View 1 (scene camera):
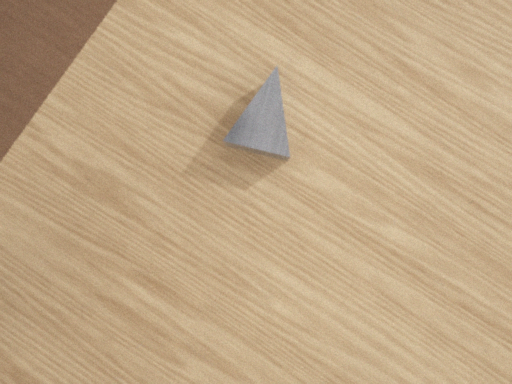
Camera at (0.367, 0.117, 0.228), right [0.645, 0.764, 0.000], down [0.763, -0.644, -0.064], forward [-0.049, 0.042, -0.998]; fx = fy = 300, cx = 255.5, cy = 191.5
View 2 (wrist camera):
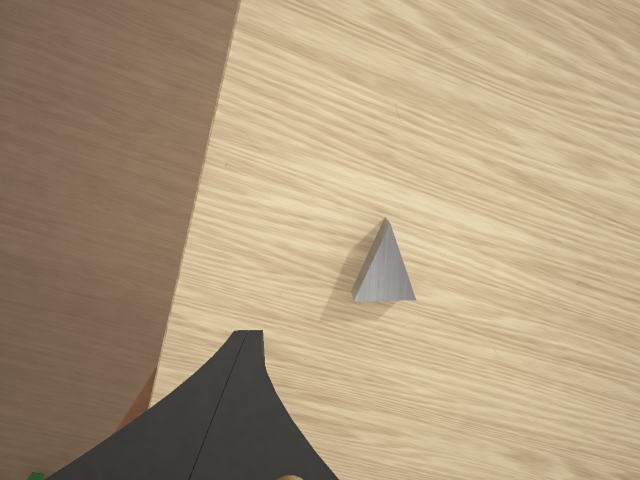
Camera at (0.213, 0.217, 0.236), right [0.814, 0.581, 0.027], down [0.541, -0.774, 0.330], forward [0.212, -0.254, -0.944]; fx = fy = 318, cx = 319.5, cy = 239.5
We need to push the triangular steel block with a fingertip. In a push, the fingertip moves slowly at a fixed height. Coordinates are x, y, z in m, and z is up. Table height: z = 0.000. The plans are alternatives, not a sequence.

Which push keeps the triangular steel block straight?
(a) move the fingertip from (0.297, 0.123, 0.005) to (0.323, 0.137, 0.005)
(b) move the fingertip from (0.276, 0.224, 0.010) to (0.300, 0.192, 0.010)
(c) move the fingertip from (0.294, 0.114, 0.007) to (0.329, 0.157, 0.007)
(b)

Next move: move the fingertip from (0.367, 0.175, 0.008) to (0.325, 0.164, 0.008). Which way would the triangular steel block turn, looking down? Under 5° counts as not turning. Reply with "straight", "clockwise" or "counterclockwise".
clockwise

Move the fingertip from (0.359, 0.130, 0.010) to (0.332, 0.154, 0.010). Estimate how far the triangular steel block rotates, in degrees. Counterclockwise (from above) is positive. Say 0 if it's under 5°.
0

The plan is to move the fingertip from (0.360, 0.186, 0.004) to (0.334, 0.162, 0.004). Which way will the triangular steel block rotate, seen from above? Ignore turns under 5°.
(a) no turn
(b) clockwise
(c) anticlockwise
b

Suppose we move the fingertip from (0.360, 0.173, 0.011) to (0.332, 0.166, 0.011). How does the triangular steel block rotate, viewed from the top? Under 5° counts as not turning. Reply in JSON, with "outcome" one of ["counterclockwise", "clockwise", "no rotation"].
{"outcome": "clockwise"}

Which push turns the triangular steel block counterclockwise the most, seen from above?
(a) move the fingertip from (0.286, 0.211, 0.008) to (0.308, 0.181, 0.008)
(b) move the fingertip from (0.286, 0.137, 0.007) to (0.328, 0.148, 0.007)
(b)

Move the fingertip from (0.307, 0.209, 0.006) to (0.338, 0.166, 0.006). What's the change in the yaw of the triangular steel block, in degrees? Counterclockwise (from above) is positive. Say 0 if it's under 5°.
-10

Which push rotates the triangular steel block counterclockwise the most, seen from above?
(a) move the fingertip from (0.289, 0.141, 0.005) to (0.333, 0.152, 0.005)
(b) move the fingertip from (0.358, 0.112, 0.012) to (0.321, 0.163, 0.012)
(a)
